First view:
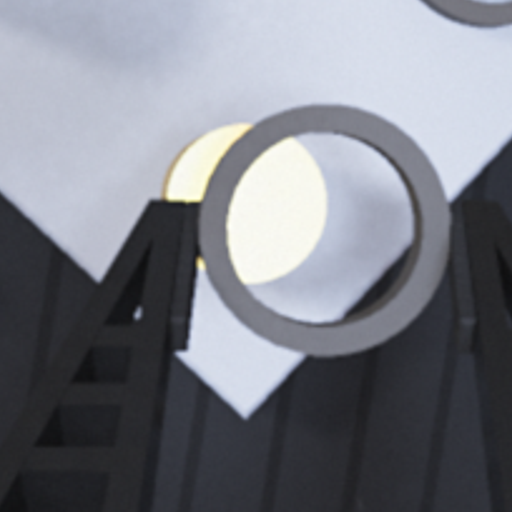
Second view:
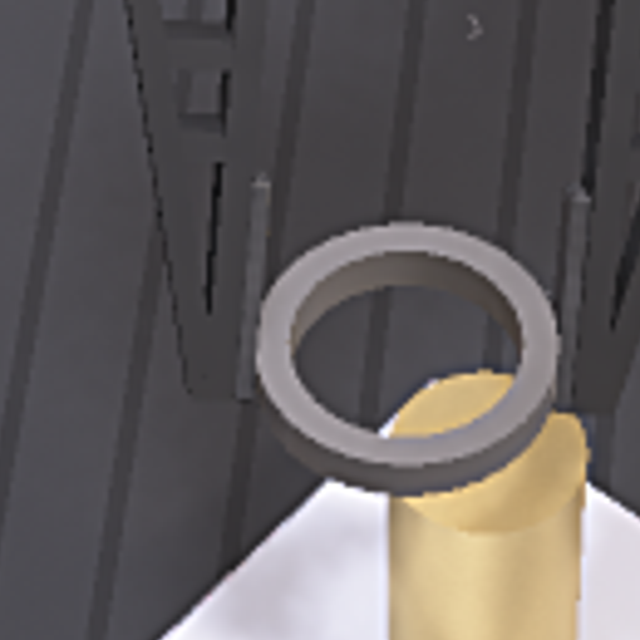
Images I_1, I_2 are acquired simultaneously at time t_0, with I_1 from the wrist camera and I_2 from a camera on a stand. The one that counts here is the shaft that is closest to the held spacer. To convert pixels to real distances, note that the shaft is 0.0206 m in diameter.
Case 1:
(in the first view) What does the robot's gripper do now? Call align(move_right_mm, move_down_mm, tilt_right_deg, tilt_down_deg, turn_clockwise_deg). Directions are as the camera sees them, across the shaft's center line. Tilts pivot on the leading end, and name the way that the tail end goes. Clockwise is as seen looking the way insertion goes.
align(-8.1, -2.7, 0, 0, 0)
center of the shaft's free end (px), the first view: (247, 203)
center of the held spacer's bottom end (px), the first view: (320, 227)
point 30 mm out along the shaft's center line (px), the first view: (271, 212)
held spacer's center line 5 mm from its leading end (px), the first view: (326, 229)
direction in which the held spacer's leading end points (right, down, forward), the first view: [-0.15, -0.03, 0.99]
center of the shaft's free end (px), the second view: (486, 452)
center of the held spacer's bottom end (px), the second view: (405, 376)
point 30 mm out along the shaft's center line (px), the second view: (491, 271)
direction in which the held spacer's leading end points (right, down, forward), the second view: [0.05, 0.62, 0.78]
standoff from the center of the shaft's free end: 10.1 mm
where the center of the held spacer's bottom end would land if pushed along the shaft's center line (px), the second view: (405, 435)
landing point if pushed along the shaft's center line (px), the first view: (309, 224)
